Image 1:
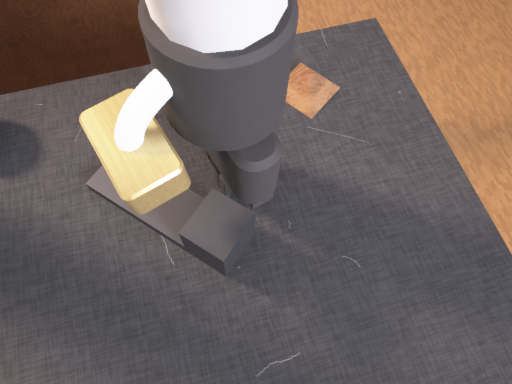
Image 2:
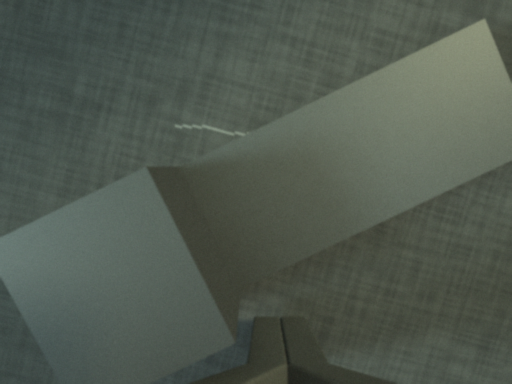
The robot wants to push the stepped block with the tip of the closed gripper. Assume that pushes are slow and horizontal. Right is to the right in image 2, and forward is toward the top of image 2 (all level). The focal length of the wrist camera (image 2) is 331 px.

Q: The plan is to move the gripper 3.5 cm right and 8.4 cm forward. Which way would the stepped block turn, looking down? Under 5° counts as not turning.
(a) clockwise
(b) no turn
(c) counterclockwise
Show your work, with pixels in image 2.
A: The push goes from (279, 345) to (398, 77).
In image 2, it goes mostly up.
The center of mass is at (240, 215). Projected to the push's height, it's at (241, 211).
The push's line passes right of the center of mass.
Pushing up, right of the center of mass, turns it counterclockwise.
Answer: c
